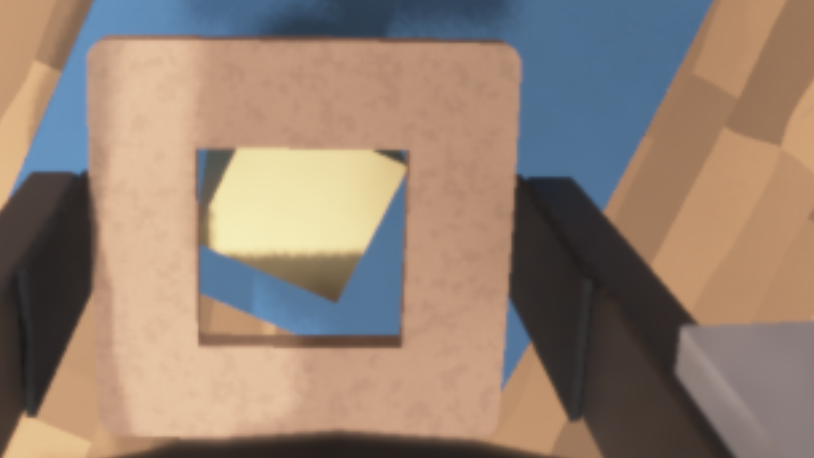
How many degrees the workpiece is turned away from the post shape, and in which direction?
24.8° counterclockwise

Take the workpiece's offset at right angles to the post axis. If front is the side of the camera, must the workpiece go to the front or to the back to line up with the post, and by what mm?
To the front, 2.8 mm.

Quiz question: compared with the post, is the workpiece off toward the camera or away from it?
Away from it
